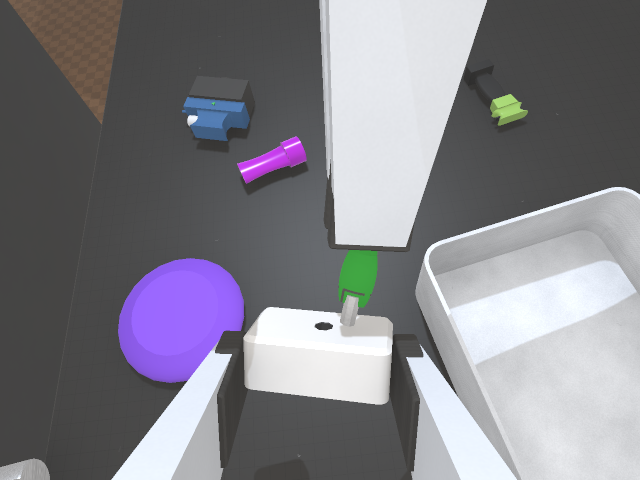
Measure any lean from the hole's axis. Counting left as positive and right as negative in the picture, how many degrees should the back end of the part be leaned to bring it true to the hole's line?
10°

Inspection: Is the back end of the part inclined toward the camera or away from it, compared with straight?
The back end is inclined 4° toward the camera.

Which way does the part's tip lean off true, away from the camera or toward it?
Away

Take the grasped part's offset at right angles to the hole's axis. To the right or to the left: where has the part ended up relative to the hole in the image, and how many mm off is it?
To the right, 6.9 mm

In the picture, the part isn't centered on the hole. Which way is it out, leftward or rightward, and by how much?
Rightward, 6.9 mm

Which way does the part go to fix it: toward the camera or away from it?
Away from the camera, 2.7 mm.

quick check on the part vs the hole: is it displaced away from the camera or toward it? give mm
toward the camera, 2.7 mm
